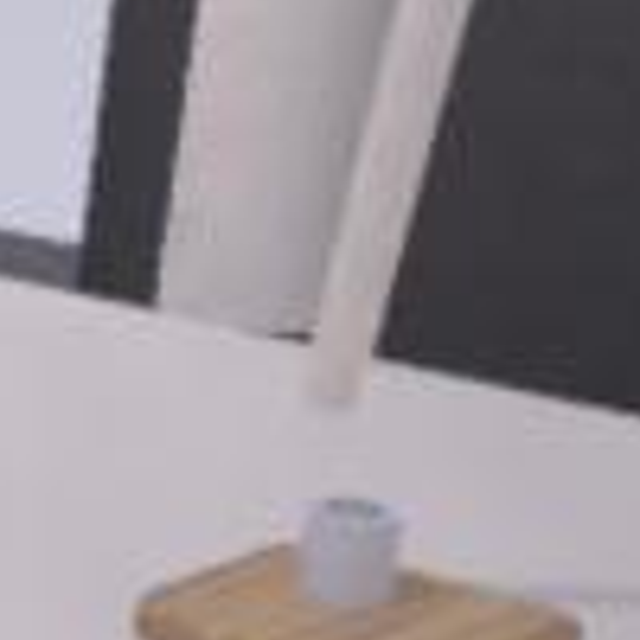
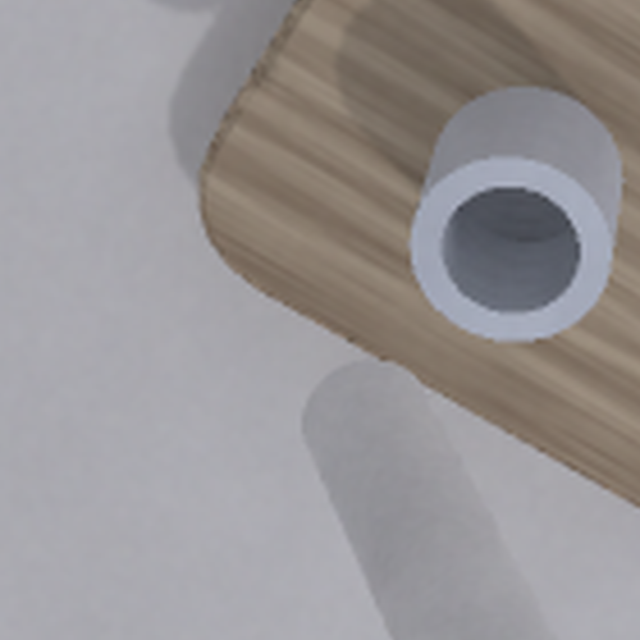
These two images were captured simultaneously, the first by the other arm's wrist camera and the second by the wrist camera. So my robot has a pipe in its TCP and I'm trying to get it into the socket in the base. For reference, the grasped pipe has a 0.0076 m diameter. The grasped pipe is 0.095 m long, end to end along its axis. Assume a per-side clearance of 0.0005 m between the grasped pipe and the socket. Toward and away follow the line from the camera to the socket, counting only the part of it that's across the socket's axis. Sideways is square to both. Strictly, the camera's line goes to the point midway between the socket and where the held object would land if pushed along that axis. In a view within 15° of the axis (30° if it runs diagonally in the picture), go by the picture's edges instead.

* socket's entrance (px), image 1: [356, 507]
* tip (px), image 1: [327, 398]
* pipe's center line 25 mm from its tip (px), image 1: [372, 231]
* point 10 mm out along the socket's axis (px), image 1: [369, 435]
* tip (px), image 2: [366, 419]
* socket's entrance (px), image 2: [511, 250]
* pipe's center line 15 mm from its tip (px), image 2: [421, 530]
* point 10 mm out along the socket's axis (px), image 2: [495, 320]
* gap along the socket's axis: 12.7 mm
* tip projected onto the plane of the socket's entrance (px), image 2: [393, 326]
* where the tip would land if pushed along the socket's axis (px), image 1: [311, 488]
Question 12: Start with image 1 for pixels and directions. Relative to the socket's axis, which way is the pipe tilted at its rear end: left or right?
right
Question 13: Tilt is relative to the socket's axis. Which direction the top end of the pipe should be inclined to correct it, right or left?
It should be inclined to the left.
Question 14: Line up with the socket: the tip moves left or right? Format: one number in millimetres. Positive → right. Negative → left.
6.0
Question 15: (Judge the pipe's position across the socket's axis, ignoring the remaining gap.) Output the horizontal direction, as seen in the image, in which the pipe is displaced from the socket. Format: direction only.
left
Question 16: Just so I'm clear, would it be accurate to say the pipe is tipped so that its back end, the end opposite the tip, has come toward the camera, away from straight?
Yes
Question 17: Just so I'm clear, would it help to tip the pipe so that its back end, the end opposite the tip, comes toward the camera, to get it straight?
No
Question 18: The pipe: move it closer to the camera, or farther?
Closer
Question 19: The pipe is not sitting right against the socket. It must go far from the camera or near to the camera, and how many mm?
Near to the camera, by 6.8 mm.
